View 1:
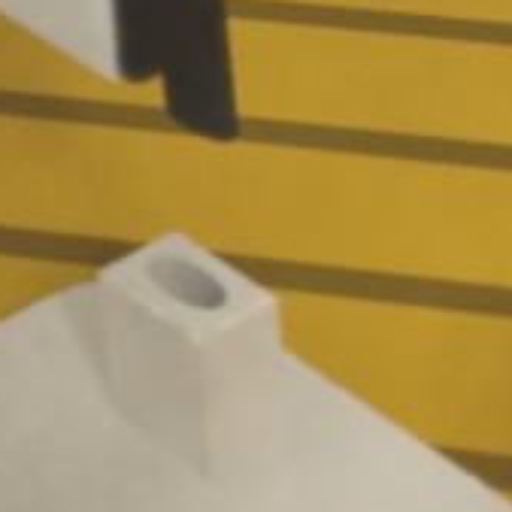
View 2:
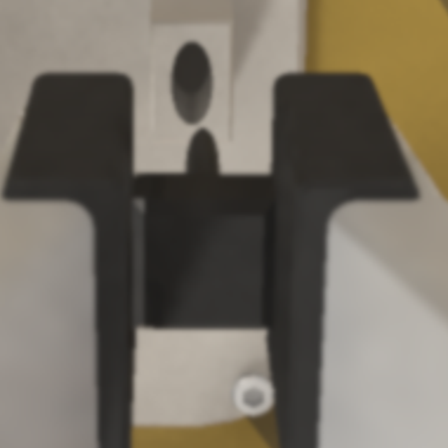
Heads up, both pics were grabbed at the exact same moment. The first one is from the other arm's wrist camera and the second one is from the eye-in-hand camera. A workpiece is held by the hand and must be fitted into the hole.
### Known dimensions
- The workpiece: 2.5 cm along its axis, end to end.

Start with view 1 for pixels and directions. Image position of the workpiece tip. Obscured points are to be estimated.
(202, 124)
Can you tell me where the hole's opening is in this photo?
(186, 282)
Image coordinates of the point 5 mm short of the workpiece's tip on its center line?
(195, 68)
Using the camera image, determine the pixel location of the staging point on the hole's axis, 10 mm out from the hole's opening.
(176, 182)
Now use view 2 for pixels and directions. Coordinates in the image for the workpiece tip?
(202, 166)
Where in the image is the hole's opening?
(191, 83)
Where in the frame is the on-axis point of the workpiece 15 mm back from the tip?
(203, 223)
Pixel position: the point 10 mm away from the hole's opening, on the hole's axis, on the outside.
(193, 114)
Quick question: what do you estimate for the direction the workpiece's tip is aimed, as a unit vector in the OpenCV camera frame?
[0.02, -0.35, 0.94]
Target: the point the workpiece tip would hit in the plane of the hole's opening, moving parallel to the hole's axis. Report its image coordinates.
(199, 111)
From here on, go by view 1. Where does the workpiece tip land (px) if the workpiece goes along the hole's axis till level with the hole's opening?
(216, 293)
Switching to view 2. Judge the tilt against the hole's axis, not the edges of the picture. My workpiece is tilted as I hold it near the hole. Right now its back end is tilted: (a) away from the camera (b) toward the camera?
b
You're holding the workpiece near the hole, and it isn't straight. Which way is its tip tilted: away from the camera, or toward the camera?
away
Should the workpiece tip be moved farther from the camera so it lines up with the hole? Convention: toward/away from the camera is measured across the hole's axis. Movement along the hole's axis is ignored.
no
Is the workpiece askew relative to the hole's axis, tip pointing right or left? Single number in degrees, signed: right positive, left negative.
1
